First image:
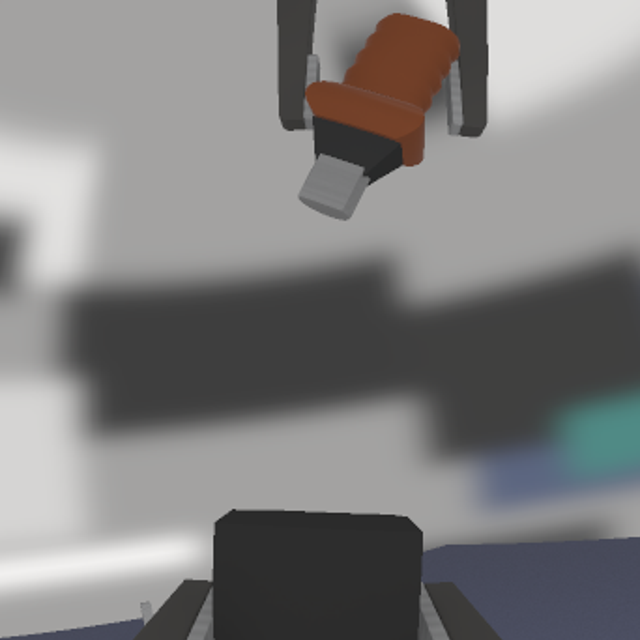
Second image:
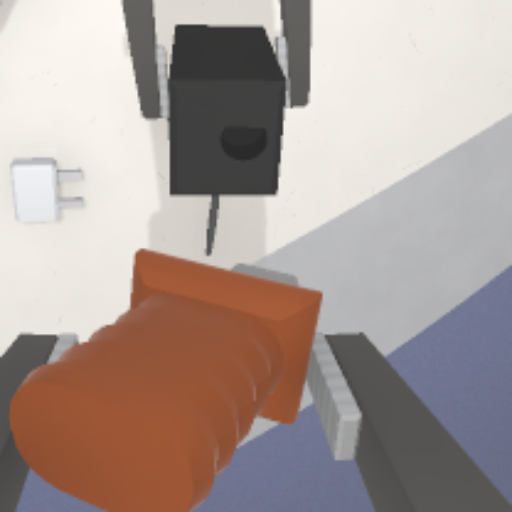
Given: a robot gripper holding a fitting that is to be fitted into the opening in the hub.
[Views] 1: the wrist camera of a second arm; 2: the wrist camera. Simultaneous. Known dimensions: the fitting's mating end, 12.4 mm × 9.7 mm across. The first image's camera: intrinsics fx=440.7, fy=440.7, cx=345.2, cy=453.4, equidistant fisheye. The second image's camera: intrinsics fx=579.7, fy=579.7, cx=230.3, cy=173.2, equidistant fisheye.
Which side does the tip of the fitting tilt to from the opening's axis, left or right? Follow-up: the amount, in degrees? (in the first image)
20 deg left
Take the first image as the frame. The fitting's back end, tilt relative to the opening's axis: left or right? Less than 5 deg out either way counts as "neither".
Right
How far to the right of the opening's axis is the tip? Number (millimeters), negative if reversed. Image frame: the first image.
1.1
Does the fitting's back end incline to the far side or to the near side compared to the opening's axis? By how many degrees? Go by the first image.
25 deg to the near side
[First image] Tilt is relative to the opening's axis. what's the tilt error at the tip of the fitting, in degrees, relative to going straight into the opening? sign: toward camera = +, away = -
-25°
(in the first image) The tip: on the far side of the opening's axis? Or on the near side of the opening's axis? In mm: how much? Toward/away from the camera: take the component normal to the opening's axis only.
2.8 mm to the near side
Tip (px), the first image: (323, 208)
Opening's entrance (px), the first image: (299, 511)
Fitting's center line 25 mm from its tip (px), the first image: (371, 117)
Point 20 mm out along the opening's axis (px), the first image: (304, 403)
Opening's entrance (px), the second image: (244, 139)
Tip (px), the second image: (264, 287)
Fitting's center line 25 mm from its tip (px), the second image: (211, 341)
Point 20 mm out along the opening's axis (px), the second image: (250, 176)
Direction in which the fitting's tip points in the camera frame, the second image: [0.33, -0.11, 0.94]
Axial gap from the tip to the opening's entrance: 63.0 mm
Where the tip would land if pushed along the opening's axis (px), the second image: (239, 130)
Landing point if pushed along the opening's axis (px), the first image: (305, 512)
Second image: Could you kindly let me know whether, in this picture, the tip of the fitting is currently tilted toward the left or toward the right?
The tip is tilted toward the right.
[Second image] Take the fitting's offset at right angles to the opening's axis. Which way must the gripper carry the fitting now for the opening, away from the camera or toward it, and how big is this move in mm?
Away from the camera, 2.9 mm.
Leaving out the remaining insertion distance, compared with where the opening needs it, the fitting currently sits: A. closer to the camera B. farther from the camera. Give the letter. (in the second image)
A
